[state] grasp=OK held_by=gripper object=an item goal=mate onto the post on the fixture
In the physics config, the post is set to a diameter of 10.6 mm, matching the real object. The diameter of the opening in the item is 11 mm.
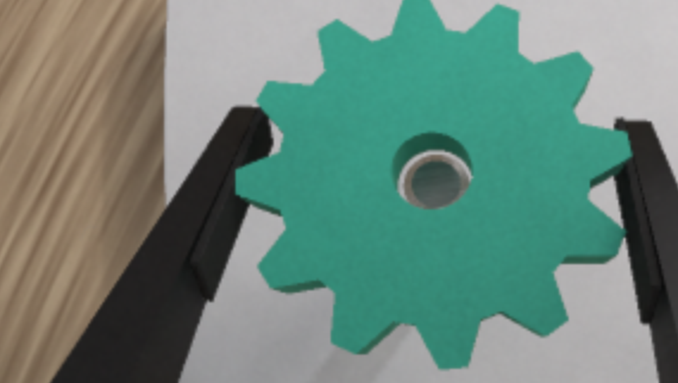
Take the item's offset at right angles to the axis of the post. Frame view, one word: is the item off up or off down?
down
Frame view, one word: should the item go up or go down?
up
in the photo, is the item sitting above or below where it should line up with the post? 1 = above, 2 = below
2
